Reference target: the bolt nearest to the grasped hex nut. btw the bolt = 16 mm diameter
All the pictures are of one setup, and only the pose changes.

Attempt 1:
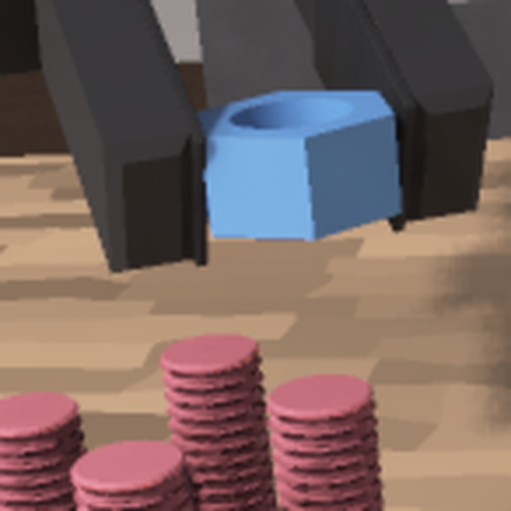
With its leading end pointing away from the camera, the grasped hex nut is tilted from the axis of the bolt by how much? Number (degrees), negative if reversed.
0
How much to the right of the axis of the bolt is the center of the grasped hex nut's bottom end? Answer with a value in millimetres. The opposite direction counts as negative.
0
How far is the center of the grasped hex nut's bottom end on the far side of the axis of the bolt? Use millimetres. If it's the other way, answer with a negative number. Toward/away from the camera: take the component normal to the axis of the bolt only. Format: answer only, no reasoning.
0
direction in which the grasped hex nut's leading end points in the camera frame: [0.09, 0.90, 0.43]

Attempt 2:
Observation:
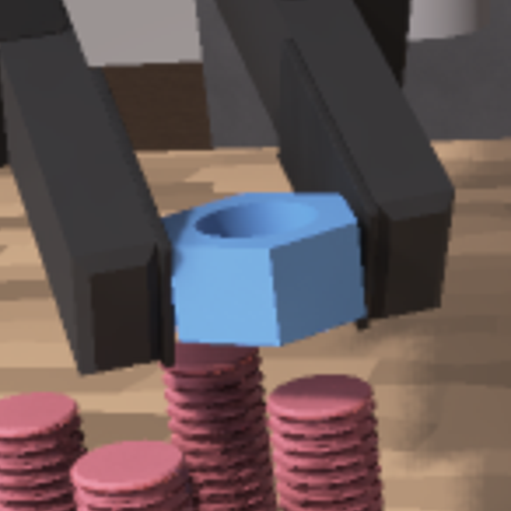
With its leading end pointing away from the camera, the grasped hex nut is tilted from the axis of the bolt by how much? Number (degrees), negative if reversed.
0
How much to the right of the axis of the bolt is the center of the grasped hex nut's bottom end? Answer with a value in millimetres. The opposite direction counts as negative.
-6
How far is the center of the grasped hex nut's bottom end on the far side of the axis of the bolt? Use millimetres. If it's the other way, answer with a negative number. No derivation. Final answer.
-2
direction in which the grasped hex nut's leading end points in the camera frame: [0.09, 0.90, 0.43]

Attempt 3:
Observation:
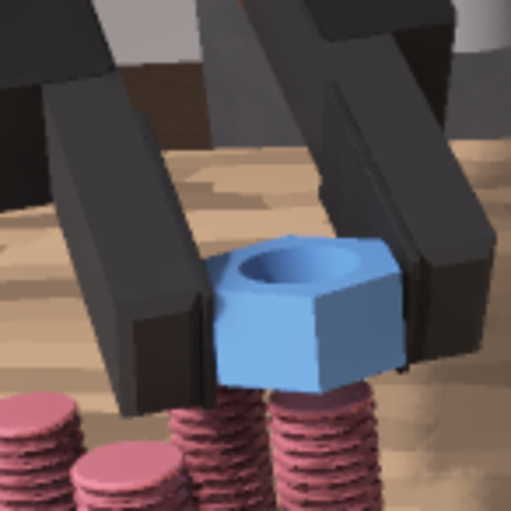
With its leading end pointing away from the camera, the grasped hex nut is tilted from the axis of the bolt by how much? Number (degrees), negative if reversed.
0
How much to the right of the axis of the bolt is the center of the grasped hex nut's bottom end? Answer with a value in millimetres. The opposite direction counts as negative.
-1
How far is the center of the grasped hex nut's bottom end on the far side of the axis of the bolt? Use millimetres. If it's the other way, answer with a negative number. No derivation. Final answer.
-4
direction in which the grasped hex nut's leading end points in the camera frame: [0.06, 0.90, 0.44]

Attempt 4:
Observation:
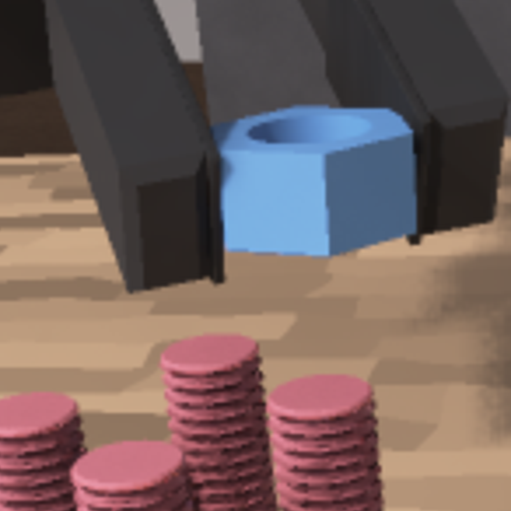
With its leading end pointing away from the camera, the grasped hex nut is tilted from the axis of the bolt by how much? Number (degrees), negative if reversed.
0
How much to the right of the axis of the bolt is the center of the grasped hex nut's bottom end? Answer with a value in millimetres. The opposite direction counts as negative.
2
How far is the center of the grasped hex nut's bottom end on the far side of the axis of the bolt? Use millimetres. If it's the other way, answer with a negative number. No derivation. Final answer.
-2
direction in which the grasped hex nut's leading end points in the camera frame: [0.06, 0.90, 0.43]

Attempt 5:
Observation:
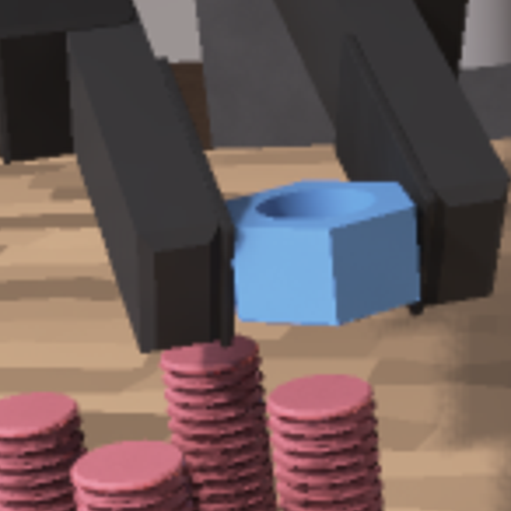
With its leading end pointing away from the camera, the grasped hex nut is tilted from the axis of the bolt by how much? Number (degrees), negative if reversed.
-1
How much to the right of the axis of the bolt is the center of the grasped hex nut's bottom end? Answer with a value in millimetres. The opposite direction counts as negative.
2
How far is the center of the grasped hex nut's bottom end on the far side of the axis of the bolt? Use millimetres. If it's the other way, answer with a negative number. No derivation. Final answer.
5
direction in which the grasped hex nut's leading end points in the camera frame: [0.08, 0.91, 0.41]

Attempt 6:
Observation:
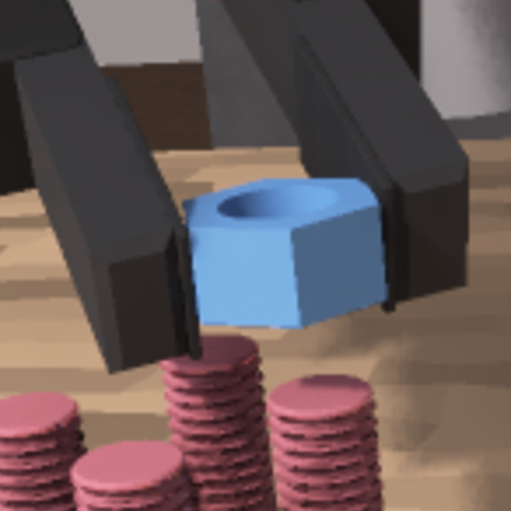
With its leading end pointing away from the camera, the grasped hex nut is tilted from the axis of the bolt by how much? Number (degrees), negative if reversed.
-1
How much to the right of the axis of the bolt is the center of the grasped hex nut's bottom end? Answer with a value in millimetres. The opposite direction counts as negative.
-3
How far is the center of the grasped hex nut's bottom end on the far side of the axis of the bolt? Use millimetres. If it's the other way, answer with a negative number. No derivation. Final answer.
-1
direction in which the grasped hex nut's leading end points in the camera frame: [0.09, 0.90, 0.42]

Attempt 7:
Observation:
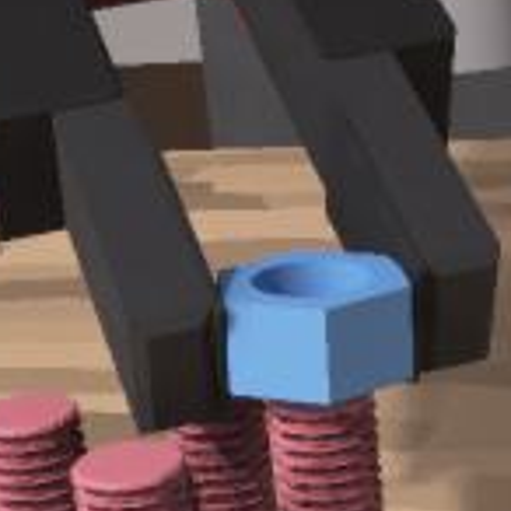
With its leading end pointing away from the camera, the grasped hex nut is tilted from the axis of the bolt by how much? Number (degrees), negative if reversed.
0
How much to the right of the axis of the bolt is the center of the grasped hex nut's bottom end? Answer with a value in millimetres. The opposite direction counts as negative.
0
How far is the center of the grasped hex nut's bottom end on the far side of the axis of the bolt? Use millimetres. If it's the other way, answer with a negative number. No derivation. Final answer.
0
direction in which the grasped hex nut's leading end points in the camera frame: [0.05, 0.90, 0.43]

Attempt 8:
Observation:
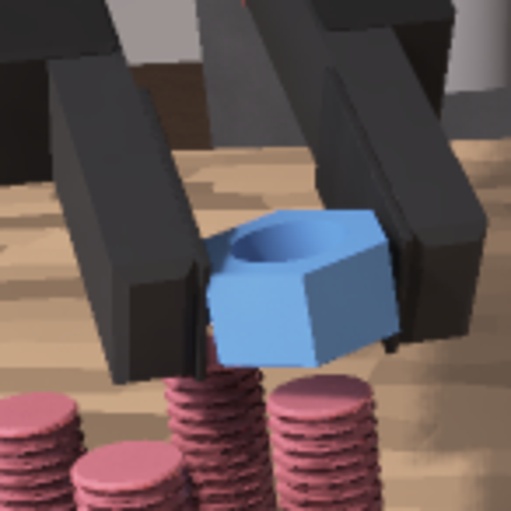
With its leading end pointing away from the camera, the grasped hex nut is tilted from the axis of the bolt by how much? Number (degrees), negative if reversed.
2
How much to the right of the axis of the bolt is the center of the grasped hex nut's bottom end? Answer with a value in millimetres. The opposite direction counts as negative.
-1
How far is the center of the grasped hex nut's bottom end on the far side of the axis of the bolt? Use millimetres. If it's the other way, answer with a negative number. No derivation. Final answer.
3
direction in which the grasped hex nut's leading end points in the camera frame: [0.14, 0.87, 0.47]
